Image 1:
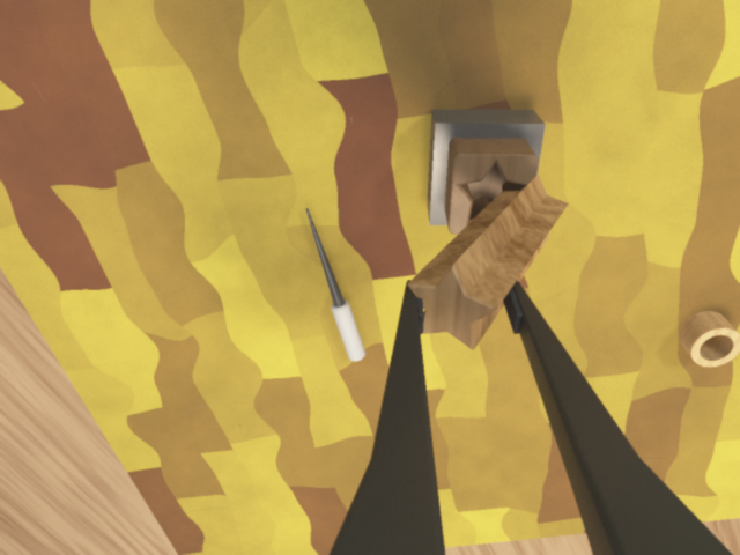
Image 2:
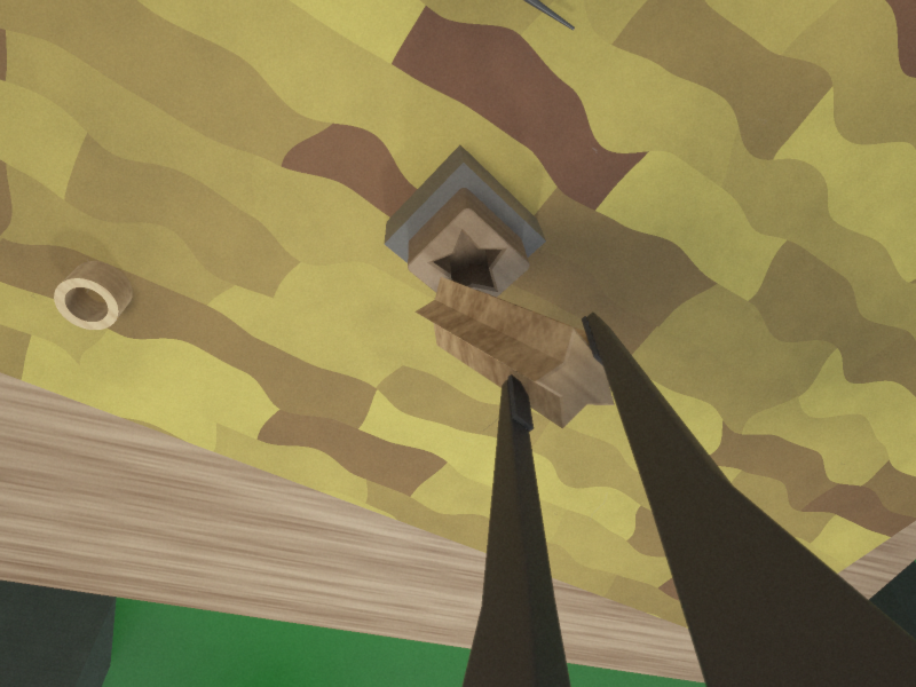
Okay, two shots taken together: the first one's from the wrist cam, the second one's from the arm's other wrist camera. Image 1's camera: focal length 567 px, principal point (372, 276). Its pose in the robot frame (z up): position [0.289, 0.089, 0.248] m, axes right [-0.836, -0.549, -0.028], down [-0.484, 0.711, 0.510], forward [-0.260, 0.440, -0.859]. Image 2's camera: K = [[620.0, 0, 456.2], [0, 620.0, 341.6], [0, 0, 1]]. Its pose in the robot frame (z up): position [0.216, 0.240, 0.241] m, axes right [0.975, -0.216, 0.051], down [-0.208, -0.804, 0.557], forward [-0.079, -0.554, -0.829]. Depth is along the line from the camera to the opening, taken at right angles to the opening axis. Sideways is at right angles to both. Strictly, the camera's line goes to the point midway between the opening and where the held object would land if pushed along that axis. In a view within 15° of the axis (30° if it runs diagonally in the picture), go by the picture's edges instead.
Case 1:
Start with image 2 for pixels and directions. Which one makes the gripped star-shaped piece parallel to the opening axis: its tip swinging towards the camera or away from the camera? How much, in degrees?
towards, 16°

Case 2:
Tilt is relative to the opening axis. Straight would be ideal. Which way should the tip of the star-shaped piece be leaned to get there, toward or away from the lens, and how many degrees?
Toward the lens, 16°
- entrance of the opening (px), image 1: (492, 196)
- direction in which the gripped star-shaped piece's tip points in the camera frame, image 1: [0.48, -0.41, 0.77]
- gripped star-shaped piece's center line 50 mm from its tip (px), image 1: (489, 260)

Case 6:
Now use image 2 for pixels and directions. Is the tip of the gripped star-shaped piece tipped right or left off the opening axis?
left

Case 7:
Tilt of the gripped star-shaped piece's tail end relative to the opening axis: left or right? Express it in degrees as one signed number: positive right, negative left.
22
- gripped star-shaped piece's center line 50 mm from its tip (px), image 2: (517, 345)
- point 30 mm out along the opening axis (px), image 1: (505, 230)
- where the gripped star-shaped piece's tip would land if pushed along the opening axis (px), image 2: (447, 292)

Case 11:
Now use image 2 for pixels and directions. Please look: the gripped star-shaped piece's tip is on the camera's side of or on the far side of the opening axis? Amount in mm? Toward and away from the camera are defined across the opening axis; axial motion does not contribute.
far side, 9 mm

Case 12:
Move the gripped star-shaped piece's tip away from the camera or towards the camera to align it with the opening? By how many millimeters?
towards, 9 mm
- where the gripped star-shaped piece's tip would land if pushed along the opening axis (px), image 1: (526, 193)
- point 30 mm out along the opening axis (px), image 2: (475, 310)
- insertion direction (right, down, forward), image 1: [0.03, -0.51, 0.86]
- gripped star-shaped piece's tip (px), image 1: (533, 207)
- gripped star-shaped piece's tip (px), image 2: (448, 310)
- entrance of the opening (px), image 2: (469, 267)
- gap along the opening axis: 13 mm

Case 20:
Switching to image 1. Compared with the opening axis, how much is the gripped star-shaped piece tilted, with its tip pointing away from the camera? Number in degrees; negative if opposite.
16

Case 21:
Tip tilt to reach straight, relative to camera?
16° toward the camera.
